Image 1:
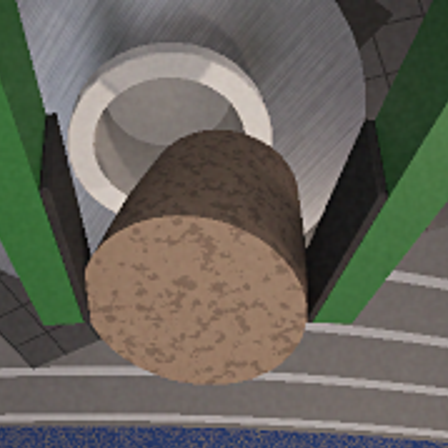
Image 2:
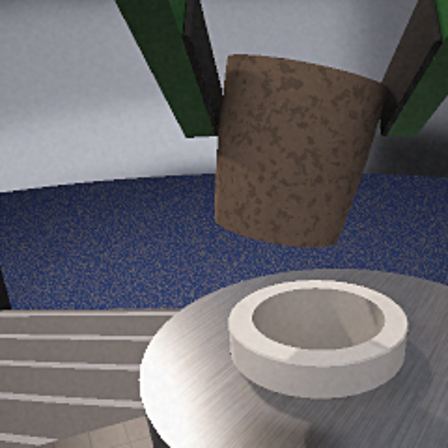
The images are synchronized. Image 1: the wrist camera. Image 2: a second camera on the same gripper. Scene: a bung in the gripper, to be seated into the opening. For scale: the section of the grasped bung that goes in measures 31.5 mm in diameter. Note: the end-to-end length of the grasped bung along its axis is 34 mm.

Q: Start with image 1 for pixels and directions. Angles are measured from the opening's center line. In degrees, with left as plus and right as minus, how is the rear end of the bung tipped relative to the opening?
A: +11.7°
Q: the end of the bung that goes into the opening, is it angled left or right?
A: right
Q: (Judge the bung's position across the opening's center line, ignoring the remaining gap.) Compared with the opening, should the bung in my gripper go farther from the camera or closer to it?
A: It should go closer to the camera.
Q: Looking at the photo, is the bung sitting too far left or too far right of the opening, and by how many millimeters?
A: Too far right, 9.5 mm
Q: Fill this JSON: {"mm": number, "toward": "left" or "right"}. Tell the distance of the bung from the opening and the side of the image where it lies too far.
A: {"mm": 9.5, "toward": "right"}
